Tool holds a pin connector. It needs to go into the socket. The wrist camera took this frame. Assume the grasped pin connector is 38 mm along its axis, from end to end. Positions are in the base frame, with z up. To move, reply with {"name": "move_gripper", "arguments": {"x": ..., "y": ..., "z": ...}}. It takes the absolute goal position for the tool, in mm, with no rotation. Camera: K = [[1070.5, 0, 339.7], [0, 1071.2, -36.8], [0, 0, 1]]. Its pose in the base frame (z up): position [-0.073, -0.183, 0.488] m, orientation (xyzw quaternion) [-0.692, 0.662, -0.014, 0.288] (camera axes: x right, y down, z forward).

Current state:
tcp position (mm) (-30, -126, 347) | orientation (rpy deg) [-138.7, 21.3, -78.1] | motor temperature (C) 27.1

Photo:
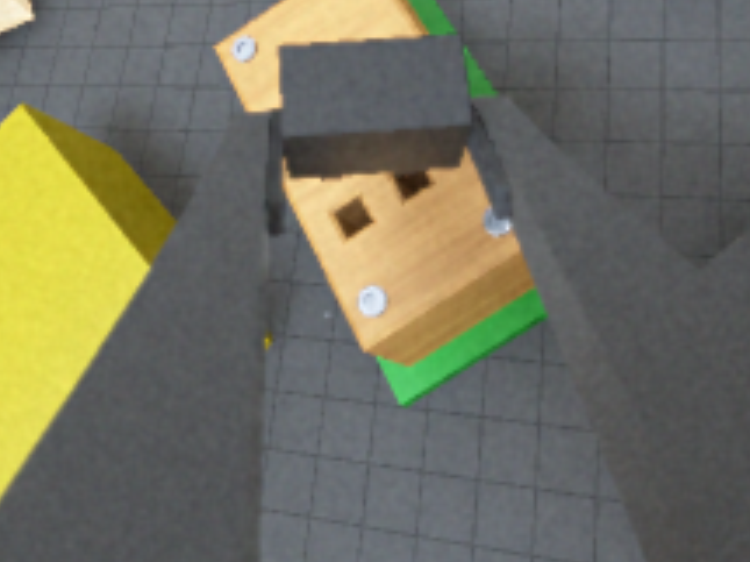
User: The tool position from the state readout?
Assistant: (-30, -126, 347)
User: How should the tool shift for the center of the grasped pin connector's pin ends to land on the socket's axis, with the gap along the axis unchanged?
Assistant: {"name": "move_gripper", "arguments": {"x": -33, "y": -125, "z": 347}}
